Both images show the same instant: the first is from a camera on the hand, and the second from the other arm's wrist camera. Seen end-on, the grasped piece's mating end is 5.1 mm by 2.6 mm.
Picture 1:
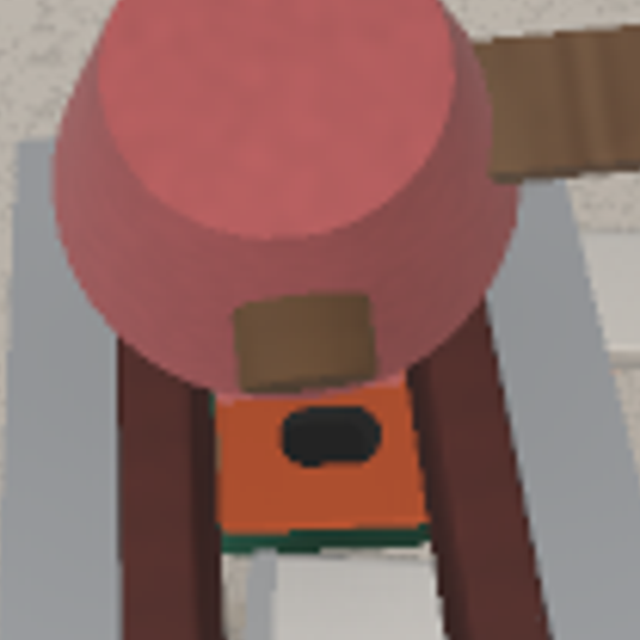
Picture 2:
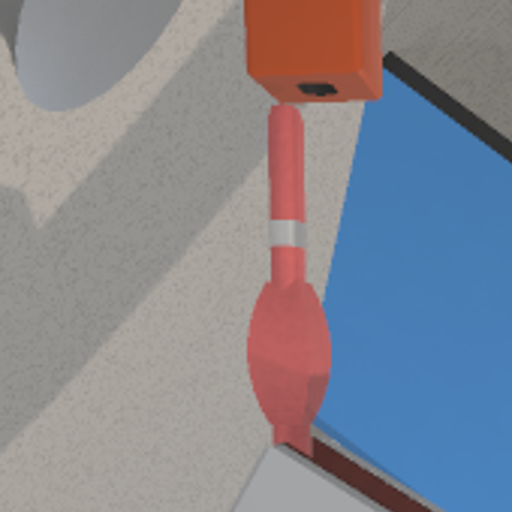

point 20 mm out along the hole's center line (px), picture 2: [324, 314]
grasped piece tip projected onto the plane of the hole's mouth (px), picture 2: [285, 92]
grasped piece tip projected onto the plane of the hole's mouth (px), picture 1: [308, 379]
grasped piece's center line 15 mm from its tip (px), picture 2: [288, 276]
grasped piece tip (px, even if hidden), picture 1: [308, 377]
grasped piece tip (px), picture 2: [285, 108]
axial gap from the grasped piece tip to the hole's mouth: 1.3 mm
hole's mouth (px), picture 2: [317, 89]
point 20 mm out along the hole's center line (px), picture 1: [344, 414]
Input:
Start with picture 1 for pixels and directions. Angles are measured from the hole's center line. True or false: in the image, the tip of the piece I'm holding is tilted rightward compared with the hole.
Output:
True
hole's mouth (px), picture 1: [330, 436]
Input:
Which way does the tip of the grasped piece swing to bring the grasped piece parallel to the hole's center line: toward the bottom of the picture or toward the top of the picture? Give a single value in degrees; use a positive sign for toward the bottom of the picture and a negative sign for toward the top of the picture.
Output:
-1
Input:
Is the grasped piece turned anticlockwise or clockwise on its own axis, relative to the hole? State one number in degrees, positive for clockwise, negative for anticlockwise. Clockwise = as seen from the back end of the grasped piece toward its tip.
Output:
-4
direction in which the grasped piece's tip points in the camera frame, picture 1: [-0.03, 0.24, 0.97]
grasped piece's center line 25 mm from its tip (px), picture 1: [302, 316]
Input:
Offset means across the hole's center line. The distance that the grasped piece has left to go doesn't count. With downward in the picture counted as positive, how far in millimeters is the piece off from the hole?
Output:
-3.2 mm
